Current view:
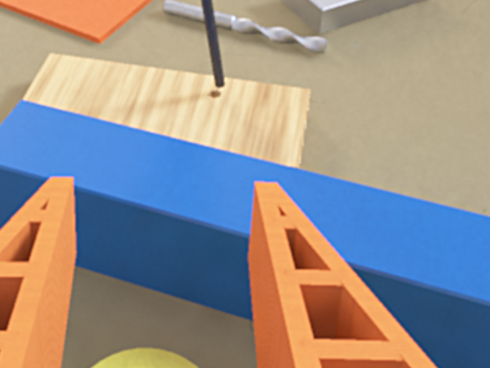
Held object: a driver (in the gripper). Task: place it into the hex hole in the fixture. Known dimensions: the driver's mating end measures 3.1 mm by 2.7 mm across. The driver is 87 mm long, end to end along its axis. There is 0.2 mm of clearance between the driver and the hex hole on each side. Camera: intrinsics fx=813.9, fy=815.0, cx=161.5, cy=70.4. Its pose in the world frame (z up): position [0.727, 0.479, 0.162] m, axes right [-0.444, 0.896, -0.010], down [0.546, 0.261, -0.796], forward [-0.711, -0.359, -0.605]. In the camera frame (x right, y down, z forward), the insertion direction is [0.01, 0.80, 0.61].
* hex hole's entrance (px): (214, 93)
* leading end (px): (220, 85)
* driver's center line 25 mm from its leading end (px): (208, 12)
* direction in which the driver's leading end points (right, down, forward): [0.17, 0.84, 0.52]
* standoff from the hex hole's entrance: 2.2 mm
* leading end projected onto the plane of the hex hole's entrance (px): (220, 91)
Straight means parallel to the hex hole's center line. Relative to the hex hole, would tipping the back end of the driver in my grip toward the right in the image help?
Yes
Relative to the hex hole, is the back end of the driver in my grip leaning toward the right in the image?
No
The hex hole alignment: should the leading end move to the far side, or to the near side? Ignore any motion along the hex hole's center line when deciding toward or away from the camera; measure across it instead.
near side
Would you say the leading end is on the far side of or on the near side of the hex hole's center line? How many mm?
far side, 1.0 mm
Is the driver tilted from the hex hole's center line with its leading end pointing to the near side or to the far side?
near side
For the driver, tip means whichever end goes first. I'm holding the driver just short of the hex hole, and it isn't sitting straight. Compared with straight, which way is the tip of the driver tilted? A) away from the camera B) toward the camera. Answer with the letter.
B
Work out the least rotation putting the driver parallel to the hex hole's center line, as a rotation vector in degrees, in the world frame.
[-11, 1, 0]
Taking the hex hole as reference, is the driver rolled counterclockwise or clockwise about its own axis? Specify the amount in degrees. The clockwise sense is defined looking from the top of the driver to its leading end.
Unclear from this view: probably between 38° clockwise and 10° counterclockwise. I'd look again from closer, or from another side.
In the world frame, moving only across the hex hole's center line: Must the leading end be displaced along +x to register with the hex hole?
yes
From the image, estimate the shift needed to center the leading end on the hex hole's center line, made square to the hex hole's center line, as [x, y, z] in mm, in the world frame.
[1.5, -1.1, 0.0]
